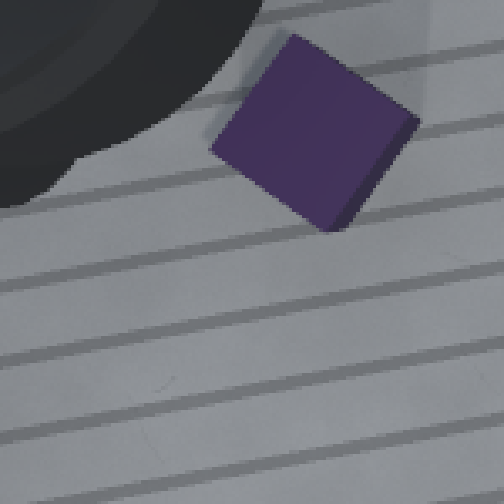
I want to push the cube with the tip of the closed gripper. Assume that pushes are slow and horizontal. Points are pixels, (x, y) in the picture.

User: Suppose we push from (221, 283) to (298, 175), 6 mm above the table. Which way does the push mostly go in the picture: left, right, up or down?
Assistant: up

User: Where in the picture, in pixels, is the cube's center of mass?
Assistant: (320, 134)

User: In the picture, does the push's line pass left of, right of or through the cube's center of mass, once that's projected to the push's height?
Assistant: Through it

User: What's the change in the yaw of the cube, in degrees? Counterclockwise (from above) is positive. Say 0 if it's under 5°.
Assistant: 0
